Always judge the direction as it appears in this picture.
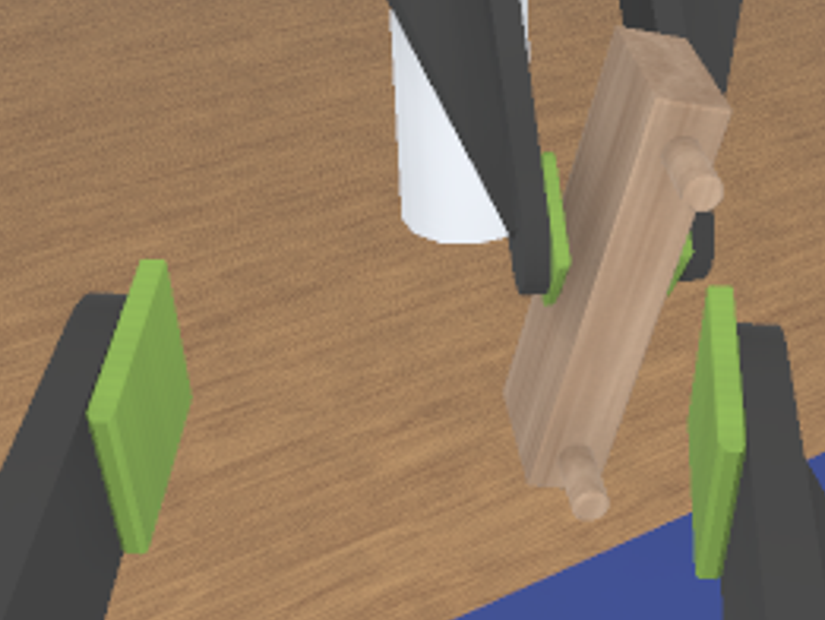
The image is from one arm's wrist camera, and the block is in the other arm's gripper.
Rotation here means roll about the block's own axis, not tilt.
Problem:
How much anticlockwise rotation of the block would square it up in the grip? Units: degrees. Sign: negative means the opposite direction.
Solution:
15
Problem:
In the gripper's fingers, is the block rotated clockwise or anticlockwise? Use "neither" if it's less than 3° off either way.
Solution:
clockwise
